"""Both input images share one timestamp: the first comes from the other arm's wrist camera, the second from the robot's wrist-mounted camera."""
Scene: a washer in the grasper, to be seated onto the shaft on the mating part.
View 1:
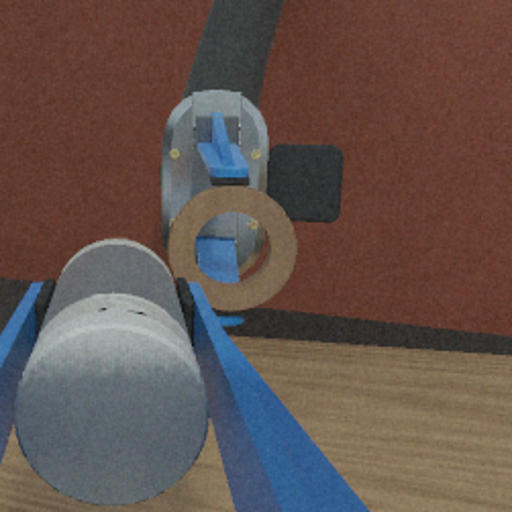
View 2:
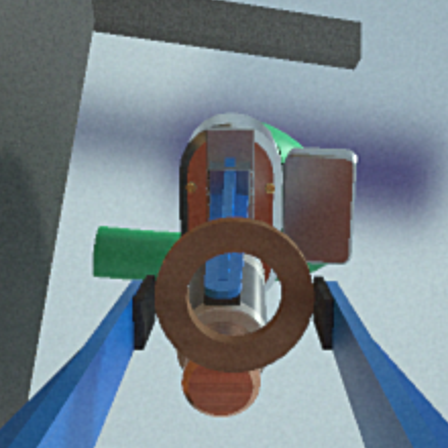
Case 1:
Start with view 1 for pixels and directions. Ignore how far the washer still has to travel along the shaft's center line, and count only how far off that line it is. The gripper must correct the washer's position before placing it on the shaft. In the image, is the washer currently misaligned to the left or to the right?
To the right

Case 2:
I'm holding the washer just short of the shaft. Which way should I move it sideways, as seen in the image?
Left.

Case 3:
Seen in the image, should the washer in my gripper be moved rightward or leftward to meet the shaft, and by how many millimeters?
Leftward, 31.8 mm

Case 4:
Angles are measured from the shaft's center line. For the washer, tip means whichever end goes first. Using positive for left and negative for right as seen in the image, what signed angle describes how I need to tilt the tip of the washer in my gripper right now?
-3°
